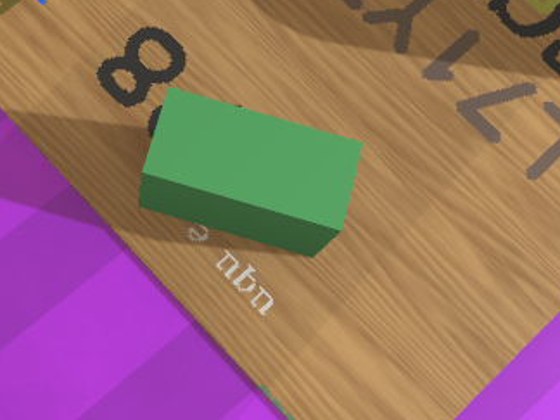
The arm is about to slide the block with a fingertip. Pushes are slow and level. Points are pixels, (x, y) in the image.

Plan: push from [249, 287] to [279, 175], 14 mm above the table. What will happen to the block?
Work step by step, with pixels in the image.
In the image, it goes mostly up.
The center of mass is at [244, 176].
The push's line passes right of the center of mass.
Pushing up, right of the center of mass, turns it counterclockwise.
Answer: It slides, and turns counterclockwise by about 35° (seen from above).
